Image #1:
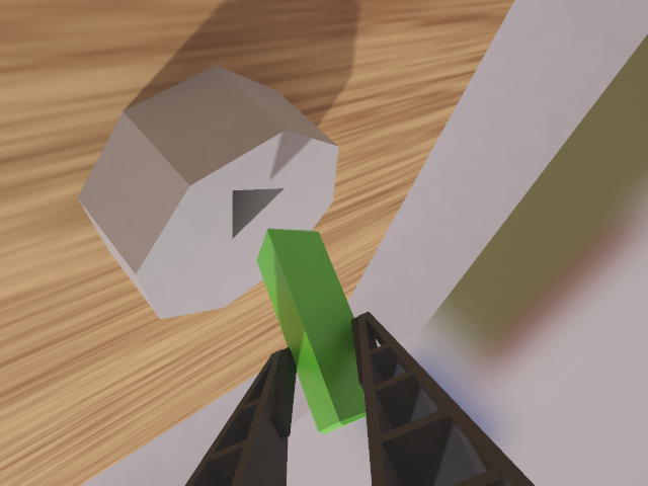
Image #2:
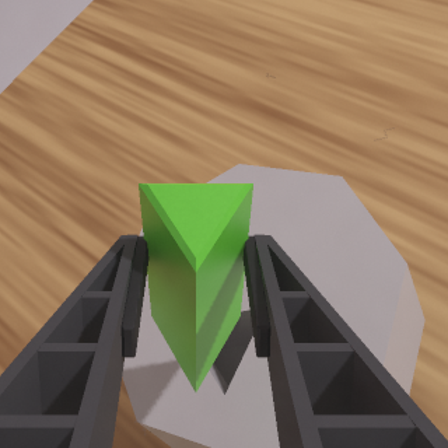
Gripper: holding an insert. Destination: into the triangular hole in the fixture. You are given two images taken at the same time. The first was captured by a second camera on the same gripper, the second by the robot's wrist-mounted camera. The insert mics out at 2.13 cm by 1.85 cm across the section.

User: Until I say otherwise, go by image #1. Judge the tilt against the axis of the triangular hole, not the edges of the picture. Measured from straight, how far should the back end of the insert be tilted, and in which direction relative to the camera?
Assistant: 2°, toward the camera
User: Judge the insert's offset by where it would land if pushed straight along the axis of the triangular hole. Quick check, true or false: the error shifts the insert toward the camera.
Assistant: True
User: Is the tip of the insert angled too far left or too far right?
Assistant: Too far right
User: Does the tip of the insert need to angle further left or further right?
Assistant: Further left
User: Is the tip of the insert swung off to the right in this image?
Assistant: Yes.
